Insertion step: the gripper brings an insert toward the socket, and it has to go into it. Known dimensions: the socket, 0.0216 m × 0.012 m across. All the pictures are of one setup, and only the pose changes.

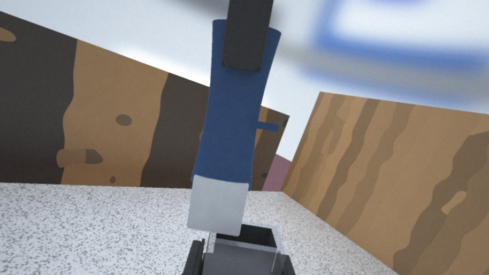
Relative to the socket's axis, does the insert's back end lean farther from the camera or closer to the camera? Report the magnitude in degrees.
farther, 2 degrees

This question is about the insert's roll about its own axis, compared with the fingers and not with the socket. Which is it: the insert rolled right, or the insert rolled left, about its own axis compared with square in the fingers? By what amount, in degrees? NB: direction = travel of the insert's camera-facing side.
right, 3 degrees

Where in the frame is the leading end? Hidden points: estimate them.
(213, 225)

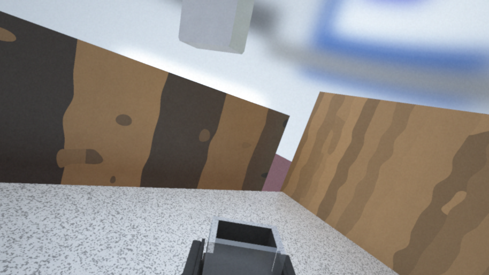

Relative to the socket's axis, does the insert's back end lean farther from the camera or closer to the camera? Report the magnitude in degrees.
closer, 5 degrees

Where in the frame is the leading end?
(210, 47)

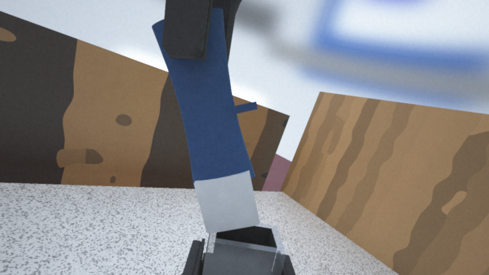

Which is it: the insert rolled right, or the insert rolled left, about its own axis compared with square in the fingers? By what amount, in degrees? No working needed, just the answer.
right, 21 degrees

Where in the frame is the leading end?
(233, 222)

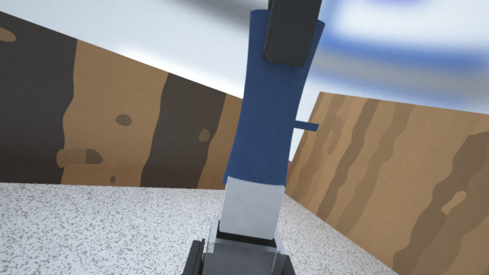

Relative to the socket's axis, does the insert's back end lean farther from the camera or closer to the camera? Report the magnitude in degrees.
0 degrees

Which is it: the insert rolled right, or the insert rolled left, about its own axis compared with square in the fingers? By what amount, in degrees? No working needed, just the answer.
0 degrees

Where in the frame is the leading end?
(245, 228)

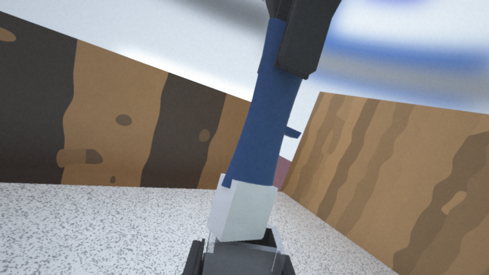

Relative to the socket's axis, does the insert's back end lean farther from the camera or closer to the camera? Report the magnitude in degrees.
farther, 10 degrees

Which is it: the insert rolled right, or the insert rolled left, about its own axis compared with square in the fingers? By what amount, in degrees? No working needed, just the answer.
right, 20 degrees

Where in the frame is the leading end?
(234, 233)

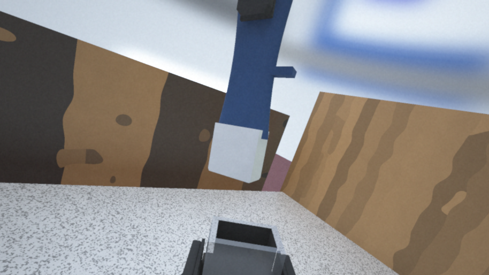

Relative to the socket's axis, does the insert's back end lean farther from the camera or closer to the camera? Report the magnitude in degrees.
farther, 5 degrees

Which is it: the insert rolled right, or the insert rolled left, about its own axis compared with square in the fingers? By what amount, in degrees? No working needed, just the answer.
0 degrees

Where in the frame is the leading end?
(233, 175)

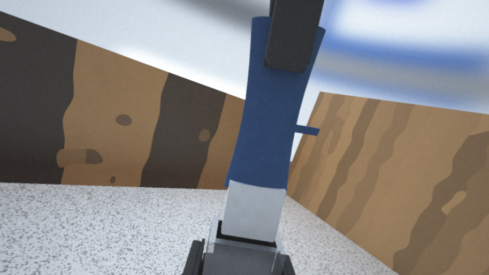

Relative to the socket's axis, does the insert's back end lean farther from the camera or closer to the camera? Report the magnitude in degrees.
0 degrees

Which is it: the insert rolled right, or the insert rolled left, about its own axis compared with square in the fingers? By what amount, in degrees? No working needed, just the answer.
0 degrees

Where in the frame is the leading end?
(246, 230)
